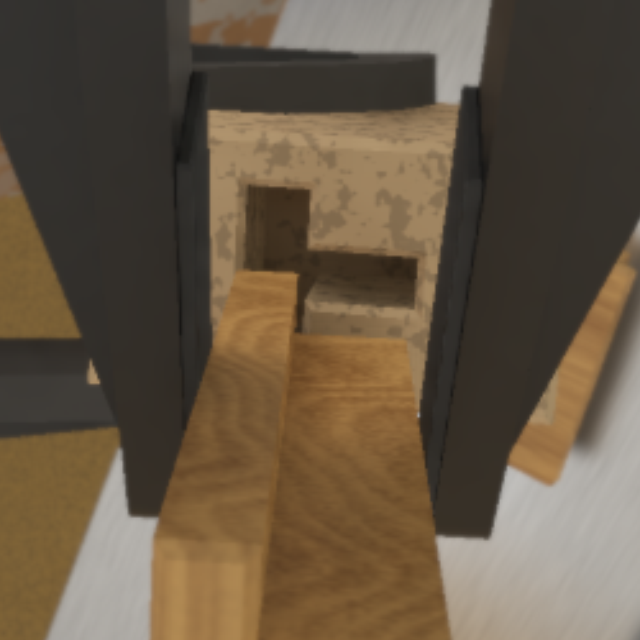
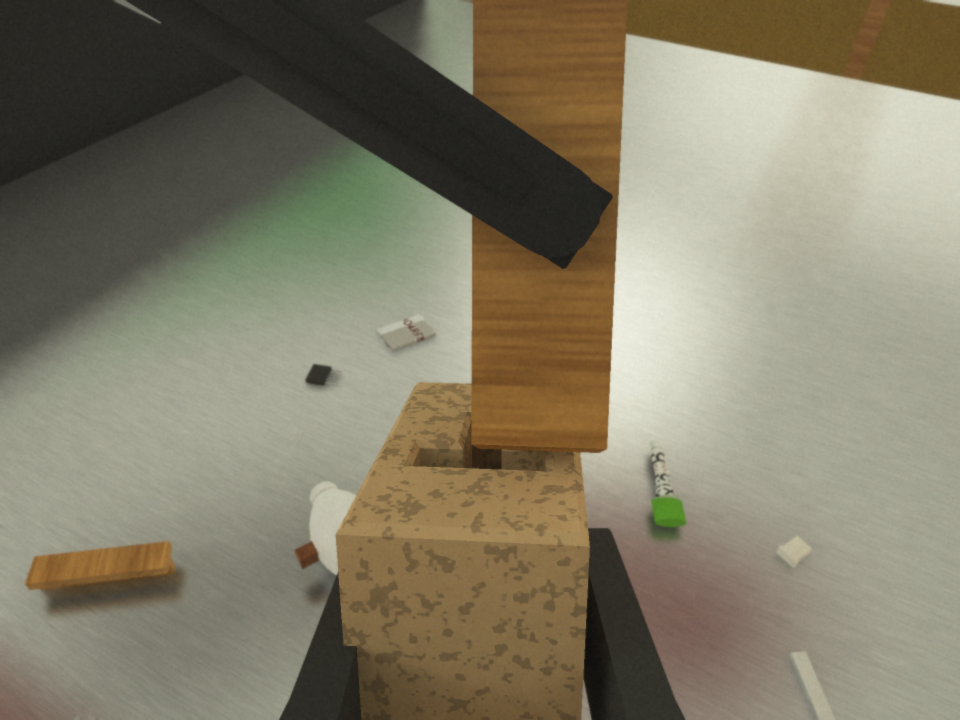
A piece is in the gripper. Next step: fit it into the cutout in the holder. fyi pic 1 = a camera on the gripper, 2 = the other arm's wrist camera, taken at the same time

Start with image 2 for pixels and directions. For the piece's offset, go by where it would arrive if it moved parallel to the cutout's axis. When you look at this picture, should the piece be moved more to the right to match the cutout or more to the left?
left
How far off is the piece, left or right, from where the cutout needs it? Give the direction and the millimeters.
7 mm right
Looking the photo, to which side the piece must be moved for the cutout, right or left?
Left
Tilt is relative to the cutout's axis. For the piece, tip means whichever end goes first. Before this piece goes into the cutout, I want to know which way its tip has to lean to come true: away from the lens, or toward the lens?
Away from the lens
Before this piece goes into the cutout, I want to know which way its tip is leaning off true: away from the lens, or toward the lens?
Toward the lens
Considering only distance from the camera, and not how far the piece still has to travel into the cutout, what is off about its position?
It is too close to the camera
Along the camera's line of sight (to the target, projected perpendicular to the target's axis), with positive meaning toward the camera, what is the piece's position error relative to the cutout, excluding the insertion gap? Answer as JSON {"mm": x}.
{"mm": 1}
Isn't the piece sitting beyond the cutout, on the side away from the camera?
No
